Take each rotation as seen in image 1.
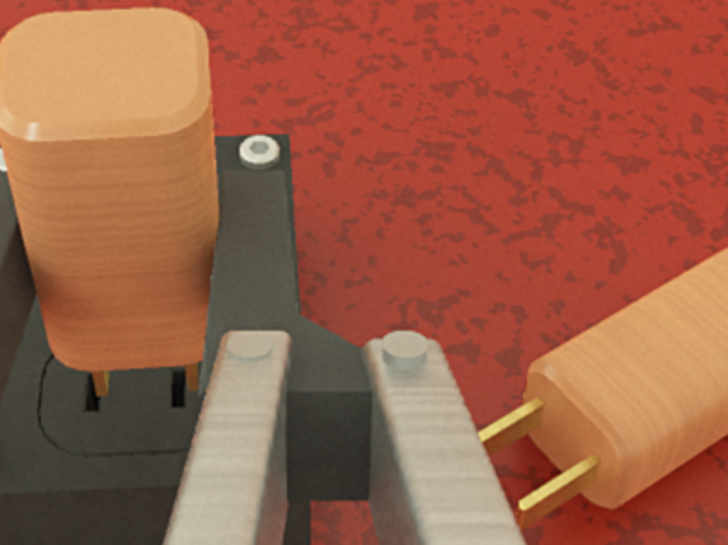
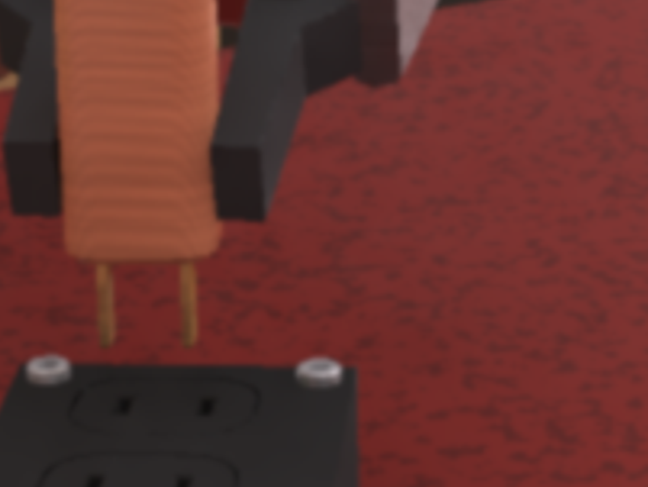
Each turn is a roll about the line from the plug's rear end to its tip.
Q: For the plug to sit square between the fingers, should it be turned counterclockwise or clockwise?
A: Clockwise
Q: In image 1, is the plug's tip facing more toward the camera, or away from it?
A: Away
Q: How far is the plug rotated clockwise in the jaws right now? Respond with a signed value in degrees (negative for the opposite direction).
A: -5
